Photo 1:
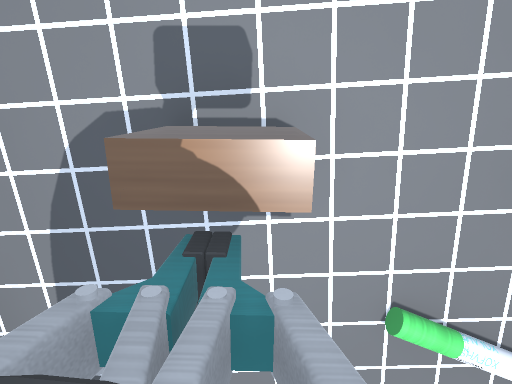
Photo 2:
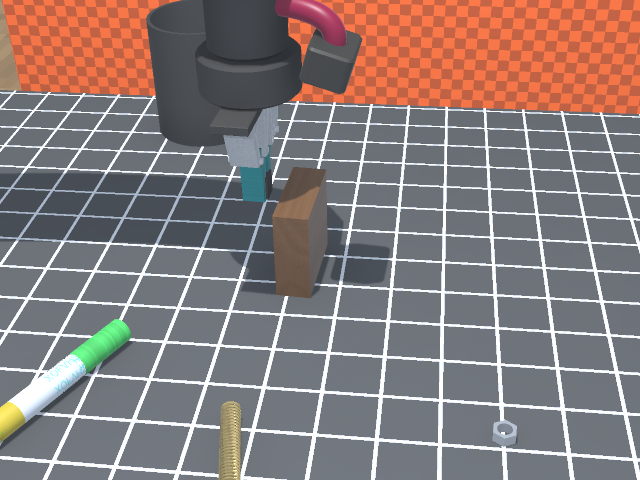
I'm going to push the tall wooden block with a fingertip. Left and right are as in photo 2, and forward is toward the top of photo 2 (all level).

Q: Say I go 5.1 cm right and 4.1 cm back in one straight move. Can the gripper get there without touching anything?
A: No
